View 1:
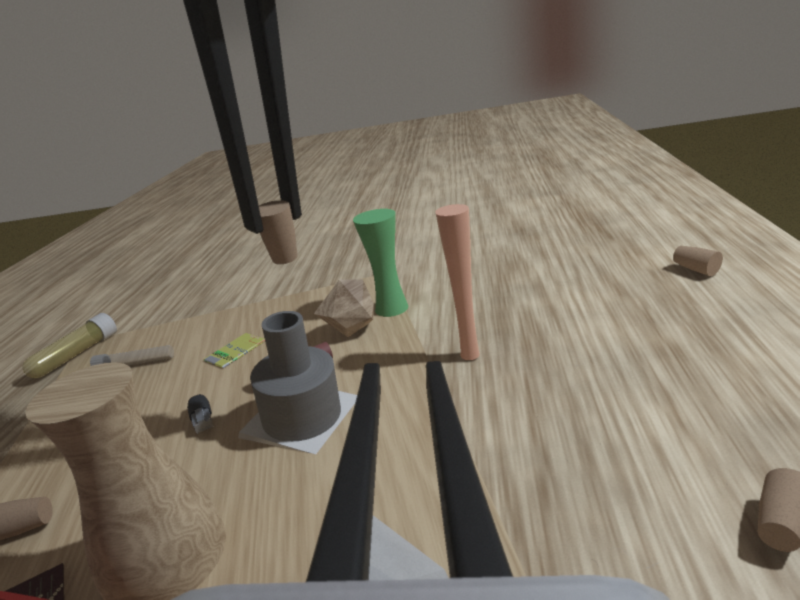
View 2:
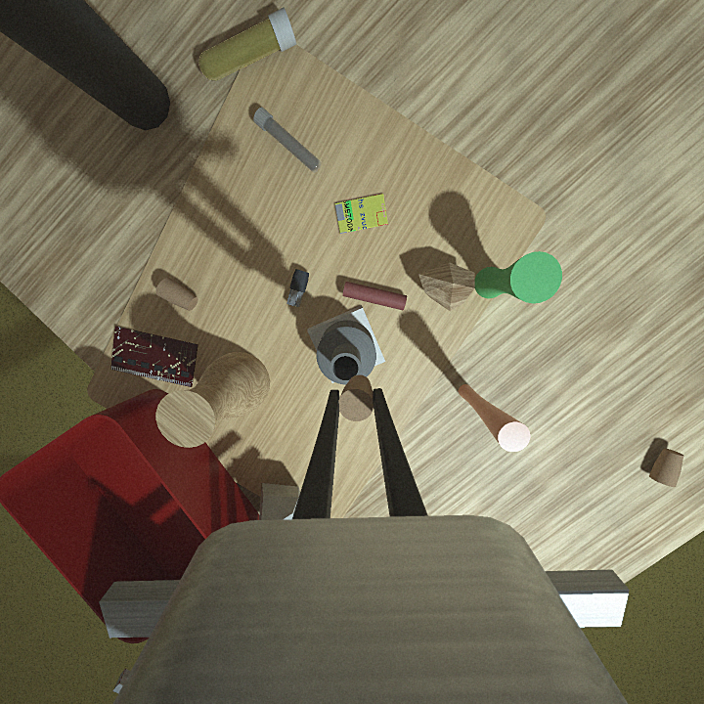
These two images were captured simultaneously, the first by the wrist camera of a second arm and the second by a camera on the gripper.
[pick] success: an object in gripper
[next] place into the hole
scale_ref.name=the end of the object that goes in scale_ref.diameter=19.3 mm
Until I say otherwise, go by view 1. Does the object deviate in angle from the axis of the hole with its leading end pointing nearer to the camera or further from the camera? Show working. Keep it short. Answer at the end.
Leading end at [284, 258]
30 mm back along its center line: [271, 211]
If it were straight, that would be at [275, 209]
The difference has a component of 1.0 px nearer to the camera
At about 0.58 px/mm, that's 1.0 / 0.58 = 1.7 mm
Its rear end leans asin(1.7 / 30) = 3° that way, so its leading end points further from the camera
=> Further
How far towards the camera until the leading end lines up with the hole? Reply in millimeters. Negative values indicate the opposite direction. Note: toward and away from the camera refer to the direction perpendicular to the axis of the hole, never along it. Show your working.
View 1: leading end at [284, 258], hole at [282, 321]
View 2: leading end at [359, 385], hole at [345, 368]
Let g be the gap along the axis, d the offset away from view 1's camera, and s the offset to the right in view 1
s ≈ 9.0 mm
In view 1 it looks 35.7 mm out along the axis: 0.87 g + 0.49 d - 0.01 s = 35.7
In view 2 it looks 10.6 mm out along the axis: 0.3 g - 0.88 d + 0.38 s = 10.6
Solving: g = 38.4 mm, d = 4.9 mm
=> +4.9
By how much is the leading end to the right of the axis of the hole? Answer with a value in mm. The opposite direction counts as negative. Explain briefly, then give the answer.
Leading end at [284, 258], hole at [282, 321]
Gap along the axis ≈ 38.4 mm
Pushed straight in, it lands at [295, 314]
Its miss has a component of 14.9 px to the right
Scale that way ≈ 1.66 px/mm
Offset = 14.9 / 1.66 = 9.0 mm
=> +9.0
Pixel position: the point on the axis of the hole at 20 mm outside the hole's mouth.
[276, 292]
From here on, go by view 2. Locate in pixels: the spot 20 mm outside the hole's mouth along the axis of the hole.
[345, 376]
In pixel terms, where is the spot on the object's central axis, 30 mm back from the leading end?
[355, 404]
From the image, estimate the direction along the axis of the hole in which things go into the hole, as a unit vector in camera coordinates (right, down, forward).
[0.00, -0.25, 0.97]
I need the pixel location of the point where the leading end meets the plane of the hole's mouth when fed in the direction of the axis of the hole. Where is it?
[358, 368]
